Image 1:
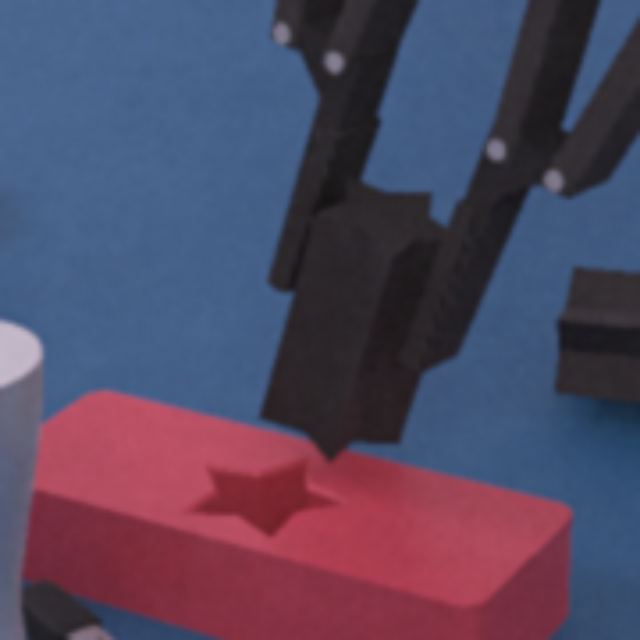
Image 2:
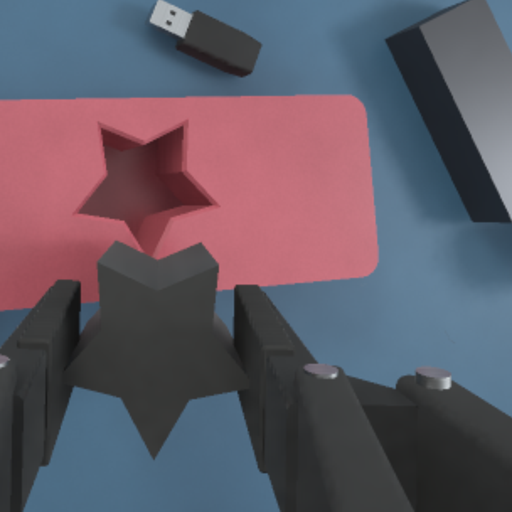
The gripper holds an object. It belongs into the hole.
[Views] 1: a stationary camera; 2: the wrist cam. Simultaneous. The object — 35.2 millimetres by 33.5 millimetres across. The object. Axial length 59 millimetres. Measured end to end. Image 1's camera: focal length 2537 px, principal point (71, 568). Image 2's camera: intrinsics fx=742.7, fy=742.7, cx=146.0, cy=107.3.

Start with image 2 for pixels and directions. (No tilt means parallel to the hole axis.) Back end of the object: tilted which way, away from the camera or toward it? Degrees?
Toward the camera, 16.4°

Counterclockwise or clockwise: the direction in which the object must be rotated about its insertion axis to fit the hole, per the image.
counterclockwise

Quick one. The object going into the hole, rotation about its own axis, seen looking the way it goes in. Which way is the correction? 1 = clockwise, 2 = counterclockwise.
2

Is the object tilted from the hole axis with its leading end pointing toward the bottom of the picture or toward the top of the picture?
Up

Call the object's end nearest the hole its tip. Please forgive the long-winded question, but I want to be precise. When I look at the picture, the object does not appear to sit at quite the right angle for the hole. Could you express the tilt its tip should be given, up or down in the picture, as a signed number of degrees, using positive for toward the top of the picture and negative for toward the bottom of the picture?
-3.9°

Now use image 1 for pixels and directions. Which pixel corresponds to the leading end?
(328, 418)

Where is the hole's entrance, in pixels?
(263, 494)

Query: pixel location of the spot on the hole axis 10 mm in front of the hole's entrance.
(262, 457)

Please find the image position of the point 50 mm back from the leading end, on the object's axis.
(380, 247)

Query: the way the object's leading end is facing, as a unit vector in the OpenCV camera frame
[-0.18, 0.76, 0.63]

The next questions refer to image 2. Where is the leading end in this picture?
(157, 300)

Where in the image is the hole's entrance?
(146, 185)

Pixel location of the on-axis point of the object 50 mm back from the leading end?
(156, 340)

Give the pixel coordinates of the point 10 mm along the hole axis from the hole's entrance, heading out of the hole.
(157, 185)

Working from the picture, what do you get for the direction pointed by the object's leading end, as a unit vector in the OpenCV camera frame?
[0.02, 0.11, 0.99]

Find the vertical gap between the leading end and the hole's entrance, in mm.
7.5 mm

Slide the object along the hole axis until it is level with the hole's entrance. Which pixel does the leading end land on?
(149, 297)

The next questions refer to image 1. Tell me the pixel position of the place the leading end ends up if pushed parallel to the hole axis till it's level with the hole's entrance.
(328, 445)

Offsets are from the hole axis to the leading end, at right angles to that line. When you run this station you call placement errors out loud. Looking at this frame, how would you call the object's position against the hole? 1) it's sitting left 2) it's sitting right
2

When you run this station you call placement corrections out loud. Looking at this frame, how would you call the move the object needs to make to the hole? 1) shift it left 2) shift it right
1
